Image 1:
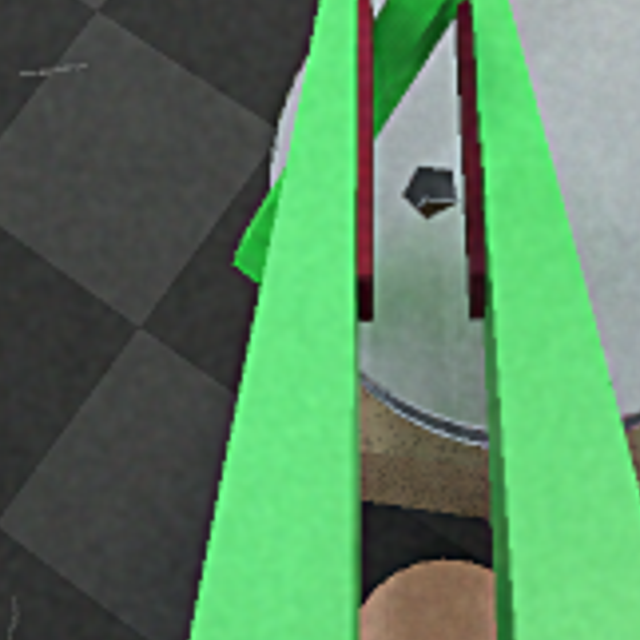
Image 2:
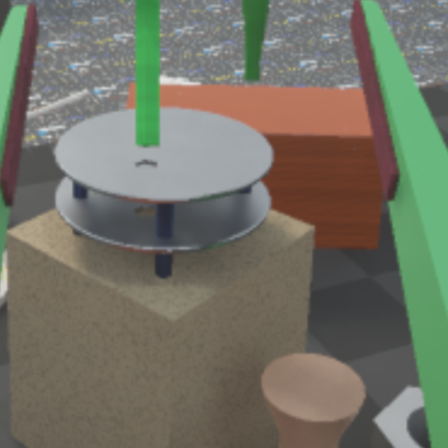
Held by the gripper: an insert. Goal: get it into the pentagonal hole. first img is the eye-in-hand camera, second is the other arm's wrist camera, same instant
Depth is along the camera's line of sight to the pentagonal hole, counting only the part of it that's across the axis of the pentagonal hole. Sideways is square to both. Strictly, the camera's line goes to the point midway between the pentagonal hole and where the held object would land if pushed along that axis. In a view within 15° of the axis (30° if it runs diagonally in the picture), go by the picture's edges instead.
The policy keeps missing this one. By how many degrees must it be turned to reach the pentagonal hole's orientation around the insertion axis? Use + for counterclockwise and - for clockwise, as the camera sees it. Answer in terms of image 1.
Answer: -10°
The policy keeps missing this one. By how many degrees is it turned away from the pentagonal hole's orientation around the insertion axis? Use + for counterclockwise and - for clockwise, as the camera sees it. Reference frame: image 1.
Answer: 10°
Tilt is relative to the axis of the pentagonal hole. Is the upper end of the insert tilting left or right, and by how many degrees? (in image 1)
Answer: Right, 31 degrees
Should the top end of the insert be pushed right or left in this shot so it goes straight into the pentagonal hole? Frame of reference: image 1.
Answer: Left.
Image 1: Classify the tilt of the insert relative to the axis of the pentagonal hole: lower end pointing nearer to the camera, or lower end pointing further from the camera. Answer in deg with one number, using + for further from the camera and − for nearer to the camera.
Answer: -9
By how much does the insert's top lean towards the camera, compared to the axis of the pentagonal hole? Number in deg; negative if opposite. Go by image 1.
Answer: -9
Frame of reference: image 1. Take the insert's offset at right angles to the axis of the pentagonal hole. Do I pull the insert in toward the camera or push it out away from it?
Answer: Push it out away from the camera, 5 mm.
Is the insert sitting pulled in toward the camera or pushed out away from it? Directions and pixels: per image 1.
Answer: Pulled in toward the camera, 5 mm.
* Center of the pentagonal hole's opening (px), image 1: [430, 189]
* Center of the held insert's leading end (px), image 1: [260, 260]
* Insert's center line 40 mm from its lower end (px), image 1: [390, 53]
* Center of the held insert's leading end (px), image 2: [148, 145]
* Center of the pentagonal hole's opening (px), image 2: [146, 164]
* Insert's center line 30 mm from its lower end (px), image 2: [148, 36]
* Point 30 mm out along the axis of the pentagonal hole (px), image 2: [148, 68]
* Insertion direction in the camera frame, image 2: [-0.03, 0.96, 0.29]
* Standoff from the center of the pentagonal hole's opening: 16 mm
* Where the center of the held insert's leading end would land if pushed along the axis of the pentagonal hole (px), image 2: [147, 200]
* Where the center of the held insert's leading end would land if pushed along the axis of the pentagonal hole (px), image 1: [279, 291]
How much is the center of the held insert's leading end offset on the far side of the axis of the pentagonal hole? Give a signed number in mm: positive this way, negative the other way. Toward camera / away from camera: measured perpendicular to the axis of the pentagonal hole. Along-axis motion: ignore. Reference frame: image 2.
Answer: -23
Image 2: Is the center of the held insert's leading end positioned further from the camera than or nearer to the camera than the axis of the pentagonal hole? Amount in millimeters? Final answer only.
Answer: Nearer, 23 mm
